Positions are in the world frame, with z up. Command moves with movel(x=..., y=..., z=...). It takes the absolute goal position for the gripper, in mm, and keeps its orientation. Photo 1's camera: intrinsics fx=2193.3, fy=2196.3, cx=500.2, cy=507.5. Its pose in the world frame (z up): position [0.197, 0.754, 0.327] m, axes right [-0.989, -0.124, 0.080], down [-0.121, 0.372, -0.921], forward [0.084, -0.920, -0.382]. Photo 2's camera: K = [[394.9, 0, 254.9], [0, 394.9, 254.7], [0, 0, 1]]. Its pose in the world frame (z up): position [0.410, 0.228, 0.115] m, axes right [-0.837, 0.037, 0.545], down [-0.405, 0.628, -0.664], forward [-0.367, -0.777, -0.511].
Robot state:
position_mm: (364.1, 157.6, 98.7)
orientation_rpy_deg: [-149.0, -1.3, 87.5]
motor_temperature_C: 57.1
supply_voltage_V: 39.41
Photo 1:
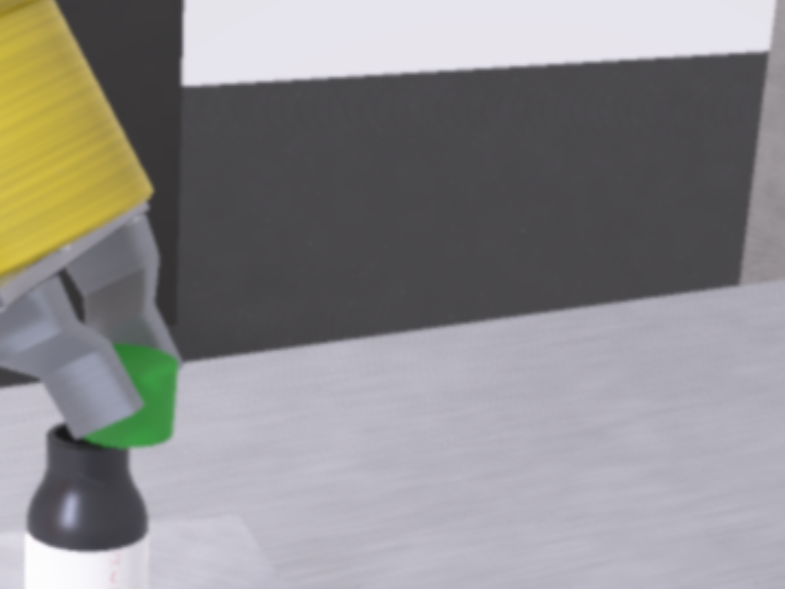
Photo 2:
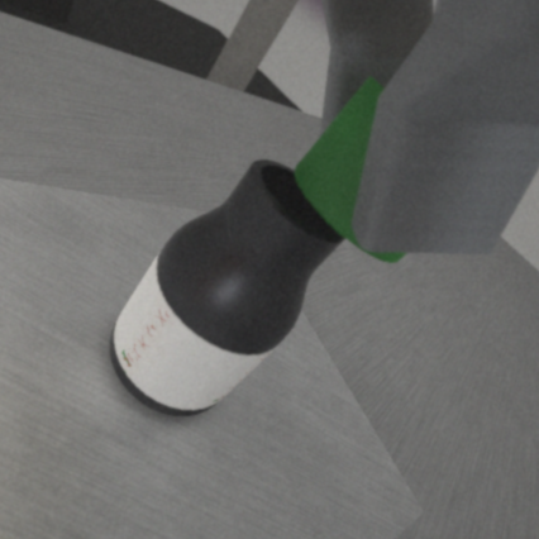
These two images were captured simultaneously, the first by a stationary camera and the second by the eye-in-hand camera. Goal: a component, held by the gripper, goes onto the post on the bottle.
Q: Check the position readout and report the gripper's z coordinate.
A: 98.7 mm
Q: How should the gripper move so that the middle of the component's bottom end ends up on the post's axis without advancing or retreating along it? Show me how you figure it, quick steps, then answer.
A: Now at (364.1, 157.6, 98.7)
Move by (10.7, 0.3, 0.0)
x: 364.1 + 10.7 = 374.8
y: 157.6 + 0.3 = 157.9
z: 98.7 + 0.0 = 98.7
=> movel(x=374.8, y=157.9, z=98.7)
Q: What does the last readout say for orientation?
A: [-149.0, -1.3, 87.5]
